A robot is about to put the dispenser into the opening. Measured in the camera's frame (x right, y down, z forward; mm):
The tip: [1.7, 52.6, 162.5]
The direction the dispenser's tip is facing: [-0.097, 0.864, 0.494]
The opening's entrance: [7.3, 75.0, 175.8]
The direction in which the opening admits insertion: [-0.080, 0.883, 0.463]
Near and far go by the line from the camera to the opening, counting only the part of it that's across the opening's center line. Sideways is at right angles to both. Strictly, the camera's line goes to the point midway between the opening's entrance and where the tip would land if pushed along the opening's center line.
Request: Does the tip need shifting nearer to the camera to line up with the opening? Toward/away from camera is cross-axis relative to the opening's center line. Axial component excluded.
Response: No
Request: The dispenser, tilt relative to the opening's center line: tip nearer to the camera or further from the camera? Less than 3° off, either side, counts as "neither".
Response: neither
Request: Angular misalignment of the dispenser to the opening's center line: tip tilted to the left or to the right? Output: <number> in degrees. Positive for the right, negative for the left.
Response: -1
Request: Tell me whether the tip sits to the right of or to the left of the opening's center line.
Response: Left
